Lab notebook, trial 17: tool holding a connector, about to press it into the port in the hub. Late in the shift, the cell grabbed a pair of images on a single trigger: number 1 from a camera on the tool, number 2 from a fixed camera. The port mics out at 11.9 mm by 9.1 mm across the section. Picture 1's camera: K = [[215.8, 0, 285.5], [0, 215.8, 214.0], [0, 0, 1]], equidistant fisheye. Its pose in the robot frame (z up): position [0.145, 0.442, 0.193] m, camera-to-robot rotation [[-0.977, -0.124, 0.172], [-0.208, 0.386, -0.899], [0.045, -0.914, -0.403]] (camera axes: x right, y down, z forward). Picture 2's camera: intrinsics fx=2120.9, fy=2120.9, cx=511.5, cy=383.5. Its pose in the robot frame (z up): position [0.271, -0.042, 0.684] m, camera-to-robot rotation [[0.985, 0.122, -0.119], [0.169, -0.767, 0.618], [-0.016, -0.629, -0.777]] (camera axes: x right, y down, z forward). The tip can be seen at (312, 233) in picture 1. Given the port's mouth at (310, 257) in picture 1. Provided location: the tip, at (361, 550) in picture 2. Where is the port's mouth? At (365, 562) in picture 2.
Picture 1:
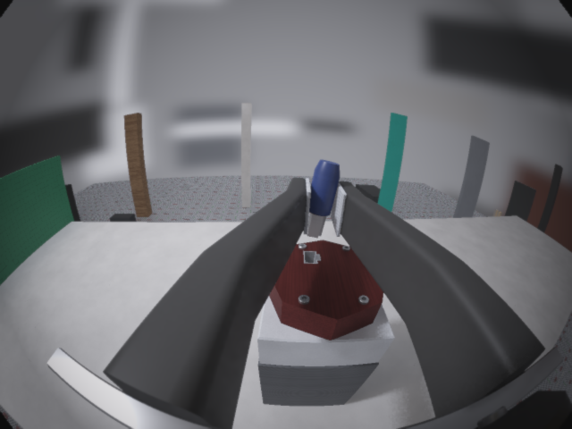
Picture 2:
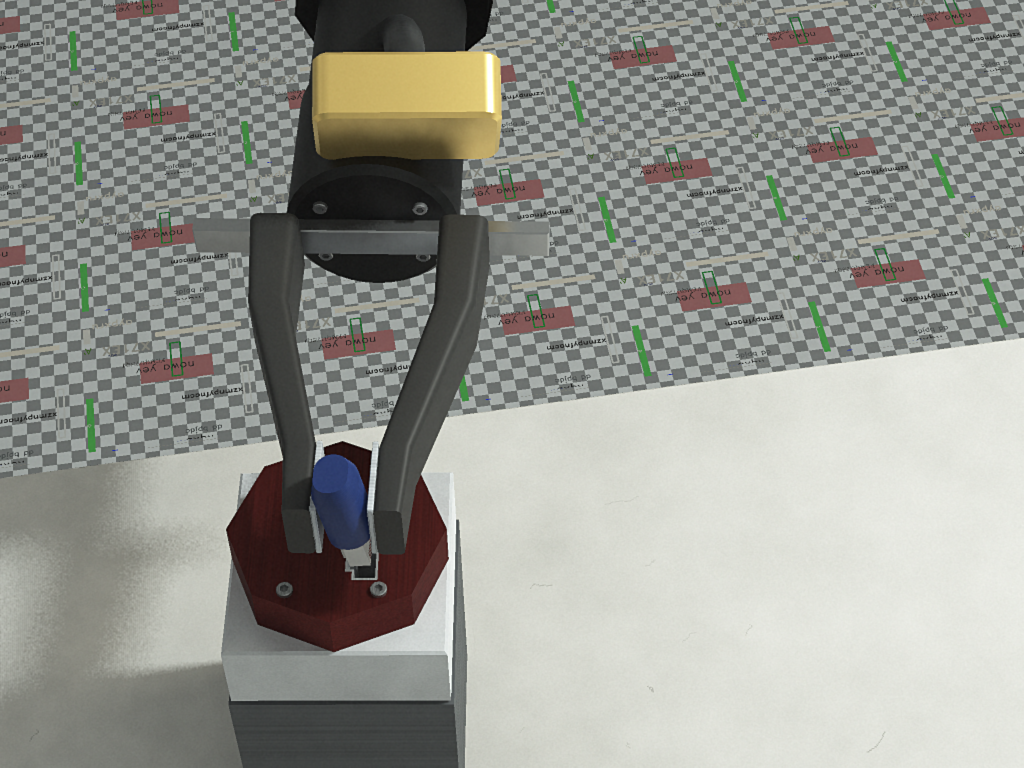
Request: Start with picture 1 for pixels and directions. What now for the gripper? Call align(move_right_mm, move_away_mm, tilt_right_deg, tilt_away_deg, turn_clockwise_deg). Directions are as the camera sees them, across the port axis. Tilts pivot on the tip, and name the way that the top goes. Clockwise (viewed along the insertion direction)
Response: align(0.7, -5.0, -8, -4, -1)
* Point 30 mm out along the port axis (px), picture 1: (315, 213)
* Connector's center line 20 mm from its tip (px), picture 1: (319, 202)
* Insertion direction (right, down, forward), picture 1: [-0.05, 0.91, 0.40]
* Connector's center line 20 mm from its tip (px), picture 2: (348, 516)
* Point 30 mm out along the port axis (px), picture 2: (358, 508)
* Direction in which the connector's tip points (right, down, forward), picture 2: [0.15, 0.58, 0.80]
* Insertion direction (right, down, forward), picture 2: [0.02, 0.63, 0.78]
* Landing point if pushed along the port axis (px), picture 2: (364, 575)
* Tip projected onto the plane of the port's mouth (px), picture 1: (309, 252)

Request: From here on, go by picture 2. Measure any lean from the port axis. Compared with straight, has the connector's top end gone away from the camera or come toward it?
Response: Toward
